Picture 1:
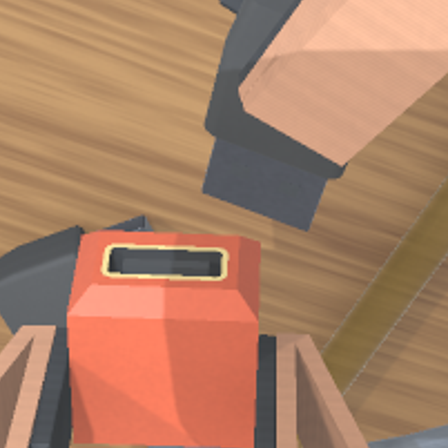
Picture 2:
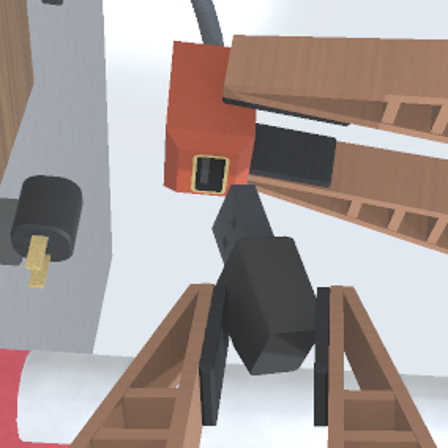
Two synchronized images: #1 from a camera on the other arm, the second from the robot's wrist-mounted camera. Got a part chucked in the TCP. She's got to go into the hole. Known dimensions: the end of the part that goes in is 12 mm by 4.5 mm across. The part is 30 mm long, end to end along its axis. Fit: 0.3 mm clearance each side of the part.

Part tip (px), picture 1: (259, 198)
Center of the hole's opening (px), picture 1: (165, 262)
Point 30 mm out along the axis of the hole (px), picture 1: (163, 16)
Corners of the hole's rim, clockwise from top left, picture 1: (110, 247), (222, 251), (221, 277), (106, 273)
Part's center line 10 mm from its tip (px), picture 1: (279, 137)
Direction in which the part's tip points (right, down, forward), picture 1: [-0.24, 0.54, 0.81]
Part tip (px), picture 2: (232, 206)
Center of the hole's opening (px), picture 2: (209, 174)
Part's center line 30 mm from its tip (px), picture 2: (285, 352)
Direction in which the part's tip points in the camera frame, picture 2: [-0.35, -0.81, 0.48]
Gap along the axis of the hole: 0.0115 m
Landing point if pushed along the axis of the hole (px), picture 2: (236, 148)
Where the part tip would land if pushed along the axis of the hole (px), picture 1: (256, 286)
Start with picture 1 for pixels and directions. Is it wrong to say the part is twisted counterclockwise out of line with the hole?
Yes
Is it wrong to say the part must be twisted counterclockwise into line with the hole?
No
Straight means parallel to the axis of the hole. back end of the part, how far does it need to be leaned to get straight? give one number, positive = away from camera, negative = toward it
+18.7°
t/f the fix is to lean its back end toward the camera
false
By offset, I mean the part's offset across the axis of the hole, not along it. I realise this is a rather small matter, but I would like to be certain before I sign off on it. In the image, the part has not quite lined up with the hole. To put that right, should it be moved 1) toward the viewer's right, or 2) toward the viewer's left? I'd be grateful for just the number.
2
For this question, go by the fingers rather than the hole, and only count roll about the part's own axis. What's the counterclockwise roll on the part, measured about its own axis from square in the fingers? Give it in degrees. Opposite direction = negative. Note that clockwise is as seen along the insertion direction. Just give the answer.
-21.0
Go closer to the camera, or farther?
Farther.
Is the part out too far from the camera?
No
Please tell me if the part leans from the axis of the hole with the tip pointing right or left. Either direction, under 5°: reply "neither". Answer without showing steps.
Left
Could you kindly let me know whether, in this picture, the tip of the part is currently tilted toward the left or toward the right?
The tip is tilted toward the left.
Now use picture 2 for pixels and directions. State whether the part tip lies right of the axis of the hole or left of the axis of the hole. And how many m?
Right, 0.0043 m
